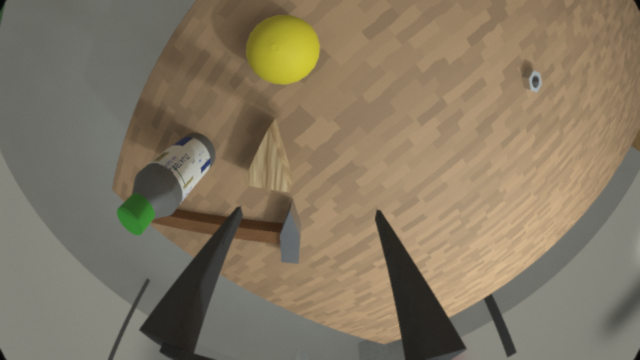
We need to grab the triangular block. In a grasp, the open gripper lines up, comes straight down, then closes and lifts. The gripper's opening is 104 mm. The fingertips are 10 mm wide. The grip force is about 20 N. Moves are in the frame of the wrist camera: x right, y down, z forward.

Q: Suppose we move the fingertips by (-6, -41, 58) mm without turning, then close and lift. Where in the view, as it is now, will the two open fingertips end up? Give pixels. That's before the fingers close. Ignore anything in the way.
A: (255, 163) and (356, 165)

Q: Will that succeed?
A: No.

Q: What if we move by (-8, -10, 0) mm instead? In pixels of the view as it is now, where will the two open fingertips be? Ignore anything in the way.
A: (231, 197) and (365, 200)

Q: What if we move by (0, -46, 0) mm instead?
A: (241, 151) and (375, 153)

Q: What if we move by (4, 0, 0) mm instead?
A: (246, 210) and (380, 214)

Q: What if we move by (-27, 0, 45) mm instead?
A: (232, 204) and (336, 207)
